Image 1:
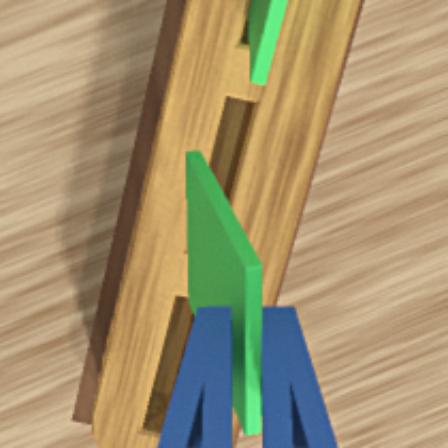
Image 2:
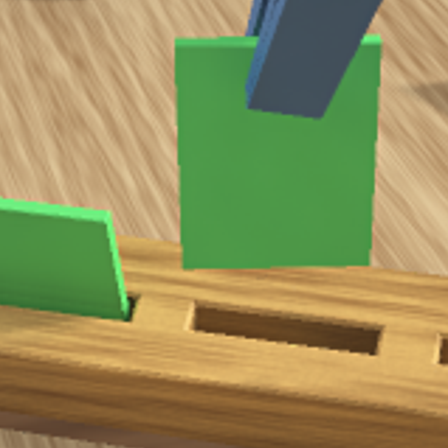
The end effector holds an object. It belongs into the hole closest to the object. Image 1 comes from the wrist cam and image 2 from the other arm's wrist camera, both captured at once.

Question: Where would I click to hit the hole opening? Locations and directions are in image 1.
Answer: (220, 178)
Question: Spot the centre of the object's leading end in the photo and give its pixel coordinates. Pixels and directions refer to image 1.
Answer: (193, 227)
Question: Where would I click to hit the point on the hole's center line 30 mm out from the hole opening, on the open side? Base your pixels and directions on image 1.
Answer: (216, 269)
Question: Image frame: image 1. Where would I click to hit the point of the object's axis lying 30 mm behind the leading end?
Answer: (249, 345)
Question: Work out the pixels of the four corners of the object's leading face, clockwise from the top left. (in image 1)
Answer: (184, 150), (199, 149), (202, 298), (188, 300)
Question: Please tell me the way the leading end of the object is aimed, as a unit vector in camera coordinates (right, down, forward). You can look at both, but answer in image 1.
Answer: [-0.24, -0.43, 0.87]
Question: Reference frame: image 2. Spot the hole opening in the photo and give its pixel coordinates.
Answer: (283, 327)
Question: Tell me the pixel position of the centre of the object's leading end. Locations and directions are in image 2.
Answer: (275, 264)
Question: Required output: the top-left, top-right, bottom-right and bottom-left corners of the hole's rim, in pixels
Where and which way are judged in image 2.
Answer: (195, 303), (380, 327), (375, 353), (187, 327)
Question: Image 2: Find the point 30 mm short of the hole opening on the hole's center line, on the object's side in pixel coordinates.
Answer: (273, 180)
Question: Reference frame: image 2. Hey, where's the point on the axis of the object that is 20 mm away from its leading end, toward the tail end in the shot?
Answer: (276, 129)
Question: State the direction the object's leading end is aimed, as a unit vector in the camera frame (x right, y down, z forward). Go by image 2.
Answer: [0.01, 0.81, 0.59]
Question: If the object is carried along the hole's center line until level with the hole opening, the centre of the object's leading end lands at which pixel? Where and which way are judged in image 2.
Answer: (281, 347)
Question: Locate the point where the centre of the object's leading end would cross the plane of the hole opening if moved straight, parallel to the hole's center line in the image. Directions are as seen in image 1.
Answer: (197, 176)
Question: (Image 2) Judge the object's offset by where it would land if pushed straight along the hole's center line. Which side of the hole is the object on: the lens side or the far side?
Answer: the lens side
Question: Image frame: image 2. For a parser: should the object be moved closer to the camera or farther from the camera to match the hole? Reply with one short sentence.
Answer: It should be moved farther from the camera.
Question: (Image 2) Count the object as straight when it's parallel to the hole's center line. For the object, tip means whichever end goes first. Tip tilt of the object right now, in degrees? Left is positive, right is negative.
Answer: +3.6°
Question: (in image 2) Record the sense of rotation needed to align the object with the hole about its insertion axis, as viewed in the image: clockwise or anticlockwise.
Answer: clockwise
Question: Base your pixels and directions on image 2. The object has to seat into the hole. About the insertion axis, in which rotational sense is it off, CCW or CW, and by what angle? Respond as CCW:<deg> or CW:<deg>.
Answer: CCW:14.2
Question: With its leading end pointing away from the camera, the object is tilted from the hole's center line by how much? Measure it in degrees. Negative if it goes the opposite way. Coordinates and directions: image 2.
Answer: -14.8
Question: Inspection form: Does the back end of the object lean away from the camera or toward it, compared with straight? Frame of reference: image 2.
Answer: The back end leans 14.8° away from the camera.
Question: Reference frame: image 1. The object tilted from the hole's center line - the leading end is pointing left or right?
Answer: left
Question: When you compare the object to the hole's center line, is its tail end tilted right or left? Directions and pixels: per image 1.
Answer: right
